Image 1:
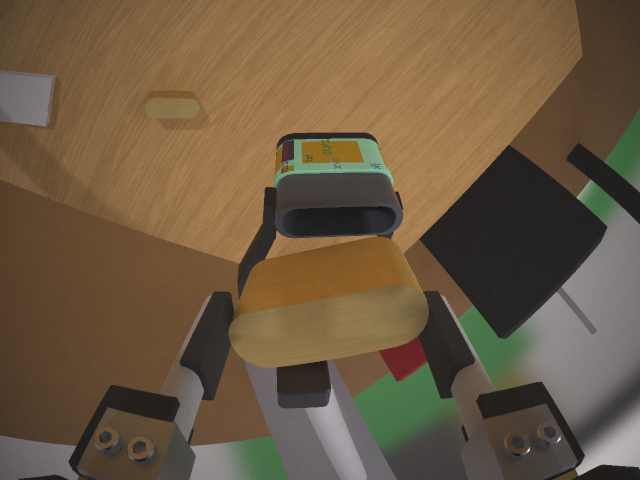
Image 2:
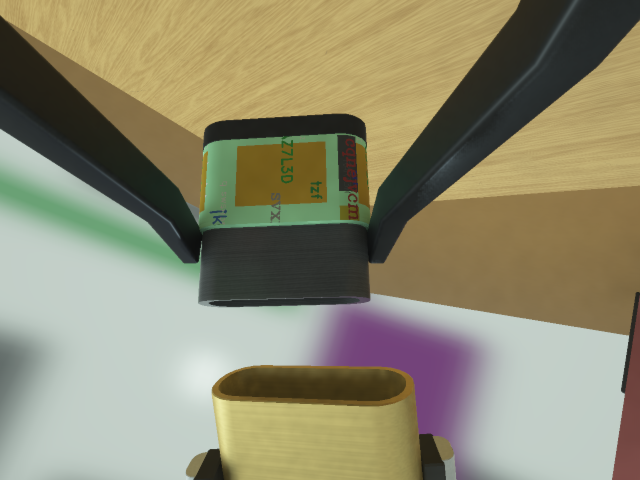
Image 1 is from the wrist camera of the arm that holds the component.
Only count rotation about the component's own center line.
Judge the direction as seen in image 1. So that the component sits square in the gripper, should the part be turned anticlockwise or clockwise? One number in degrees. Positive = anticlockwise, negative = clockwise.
-13
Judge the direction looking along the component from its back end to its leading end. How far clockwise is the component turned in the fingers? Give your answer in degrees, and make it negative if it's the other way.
-13
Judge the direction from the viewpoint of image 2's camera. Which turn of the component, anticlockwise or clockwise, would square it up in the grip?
Anticlockwise
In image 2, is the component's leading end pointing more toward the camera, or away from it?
Toward
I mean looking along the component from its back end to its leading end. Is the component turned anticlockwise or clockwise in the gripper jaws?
Anticlockwise
